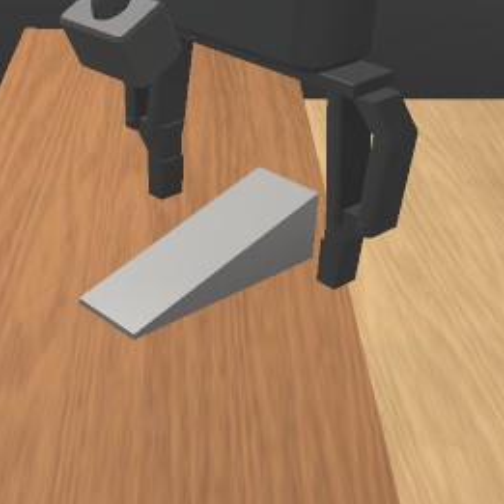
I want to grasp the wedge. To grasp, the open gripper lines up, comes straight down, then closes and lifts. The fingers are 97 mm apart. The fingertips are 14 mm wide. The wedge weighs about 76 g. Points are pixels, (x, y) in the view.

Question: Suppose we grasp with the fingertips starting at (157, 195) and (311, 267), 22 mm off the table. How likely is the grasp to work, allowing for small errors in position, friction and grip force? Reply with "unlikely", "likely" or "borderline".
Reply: likely
